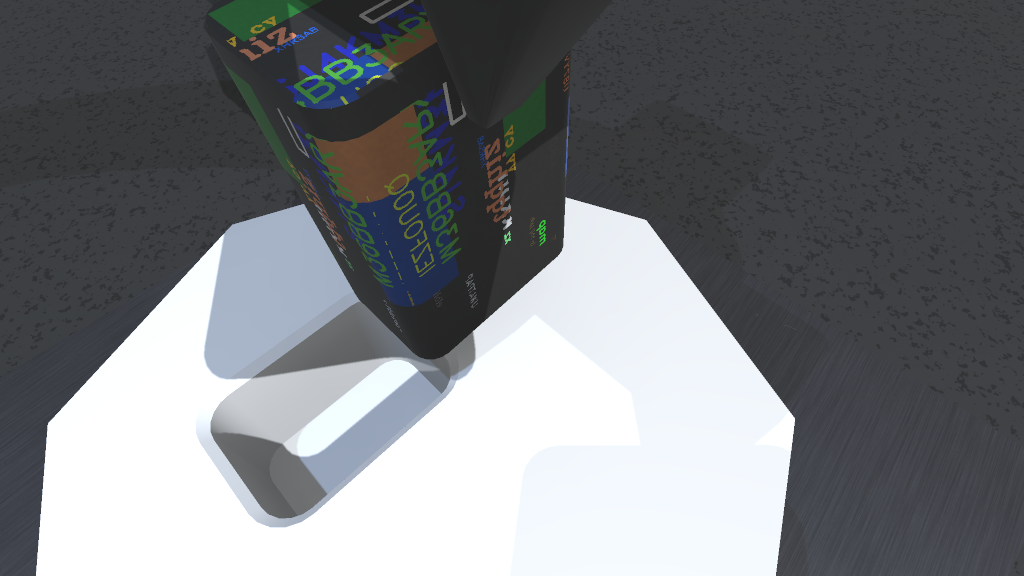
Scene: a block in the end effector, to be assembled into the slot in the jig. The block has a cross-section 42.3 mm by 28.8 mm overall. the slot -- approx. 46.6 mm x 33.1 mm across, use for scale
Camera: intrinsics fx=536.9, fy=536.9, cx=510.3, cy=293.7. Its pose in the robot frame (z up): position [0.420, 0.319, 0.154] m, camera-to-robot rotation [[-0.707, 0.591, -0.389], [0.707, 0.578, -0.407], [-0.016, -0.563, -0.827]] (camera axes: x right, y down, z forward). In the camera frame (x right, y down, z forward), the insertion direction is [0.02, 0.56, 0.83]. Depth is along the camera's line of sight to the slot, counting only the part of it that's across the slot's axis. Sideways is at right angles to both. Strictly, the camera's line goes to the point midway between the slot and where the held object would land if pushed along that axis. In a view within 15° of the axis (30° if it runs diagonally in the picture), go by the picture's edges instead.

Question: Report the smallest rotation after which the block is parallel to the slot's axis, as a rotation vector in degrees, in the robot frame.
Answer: [0, -3, 0]
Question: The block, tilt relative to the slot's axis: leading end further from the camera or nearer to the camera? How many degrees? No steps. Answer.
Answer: 1° further
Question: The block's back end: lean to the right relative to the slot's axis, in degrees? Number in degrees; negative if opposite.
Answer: -3
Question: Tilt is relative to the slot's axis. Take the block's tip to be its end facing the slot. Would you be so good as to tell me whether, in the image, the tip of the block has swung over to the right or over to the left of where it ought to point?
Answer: It has swung 3° over to the right.
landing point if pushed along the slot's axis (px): (465, 294)
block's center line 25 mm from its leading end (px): (442, 187)
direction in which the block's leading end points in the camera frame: [0.06, 0.53, 0.85]
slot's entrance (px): (331, 391)
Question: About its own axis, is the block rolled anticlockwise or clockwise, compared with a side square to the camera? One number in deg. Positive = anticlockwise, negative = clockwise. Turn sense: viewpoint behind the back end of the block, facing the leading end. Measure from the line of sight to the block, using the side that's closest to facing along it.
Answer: 31
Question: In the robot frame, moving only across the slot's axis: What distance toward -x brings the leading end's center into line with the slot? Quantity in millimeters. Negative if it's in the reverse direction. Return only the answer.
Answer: -37.1
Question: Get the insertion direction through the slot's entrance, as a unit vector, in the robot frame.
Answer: [0.00, 0.00, -1.00]
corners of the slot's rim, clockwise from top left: (193, 413), (372, 284), (463, 370), (276, 533)
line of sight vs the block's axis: 36°
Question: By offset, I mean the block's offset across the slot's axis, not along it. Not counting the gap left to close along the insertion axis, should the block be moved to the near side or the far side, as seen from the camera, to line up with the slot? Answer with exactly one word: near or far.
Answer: near
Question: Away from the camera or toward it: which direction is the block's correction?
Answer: Toward the camera.
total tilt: 3°
